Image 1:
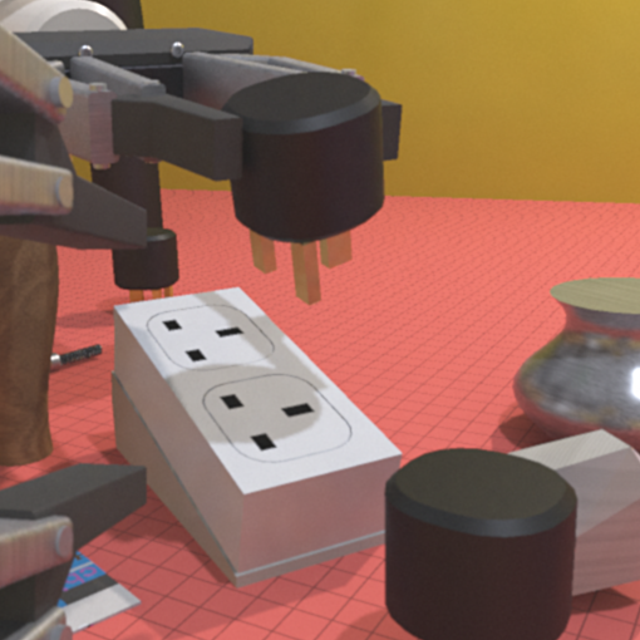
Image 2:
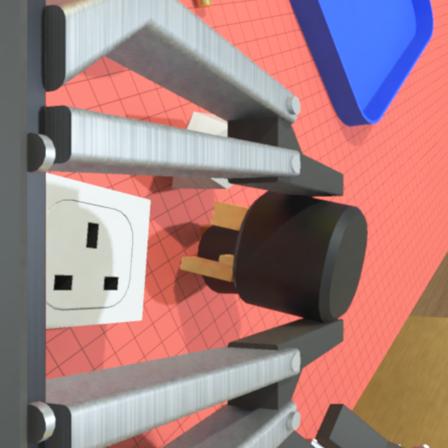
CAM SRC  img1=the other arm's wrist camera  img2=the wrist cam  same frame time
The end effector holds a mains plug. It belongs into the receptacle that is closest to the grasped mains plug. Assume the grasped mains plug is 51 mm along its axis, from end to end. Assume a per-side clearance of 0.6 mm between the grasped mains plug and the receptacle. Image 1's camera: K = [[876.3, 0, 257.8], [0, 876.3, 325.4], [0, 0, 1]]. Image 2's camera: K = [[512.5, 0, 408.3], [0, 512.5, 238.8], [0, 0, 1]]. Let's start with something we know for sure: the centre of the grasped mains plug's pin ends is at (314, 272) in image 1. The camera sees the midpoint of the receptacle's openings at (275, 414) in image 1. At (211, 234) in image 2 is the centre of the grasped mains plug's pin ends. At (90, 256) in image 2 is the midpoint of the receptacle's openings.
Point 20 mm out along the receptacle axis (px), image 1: (281, 357)
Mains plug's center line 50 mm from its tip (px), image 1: (298, 97)
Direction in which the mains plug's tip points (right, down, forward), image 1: [0.11, 0.83, 0.54]
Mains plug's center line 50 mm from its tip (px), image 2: (347, 265)
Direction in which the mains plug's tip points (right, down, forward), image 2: [-0.96, -0.21, 0.18]
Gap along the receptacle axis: 46.0 mm
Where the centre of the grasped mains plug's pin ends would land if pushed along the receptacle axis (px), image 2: (92, 233)
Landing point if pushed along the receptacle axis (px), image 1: (300, 409)
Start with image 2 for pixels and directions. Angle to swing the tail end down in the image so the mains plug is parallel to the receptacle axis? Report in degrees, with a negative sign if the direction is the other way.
-11
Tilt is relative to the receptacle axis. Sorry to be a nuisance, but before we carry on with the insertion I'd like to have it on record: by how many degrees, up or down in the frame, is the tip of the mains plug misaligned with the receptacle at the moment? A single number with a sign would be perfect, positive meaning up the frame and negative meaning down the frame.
+11°
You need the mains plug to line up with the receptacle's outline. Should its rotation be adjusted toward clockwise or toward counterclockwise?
It should be adjusted toward clockwise.
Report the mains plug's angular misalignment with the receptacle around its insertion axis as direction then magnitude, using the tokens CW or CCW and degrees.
CCW 5
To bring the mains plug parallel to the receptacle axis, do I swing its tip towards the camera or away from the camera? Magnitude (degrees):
Towards, 1°
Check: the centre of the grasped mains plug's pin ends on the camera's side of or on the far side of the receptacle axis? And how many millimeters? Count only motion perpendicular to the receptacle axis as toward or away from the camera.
Far side, 0.4 mm
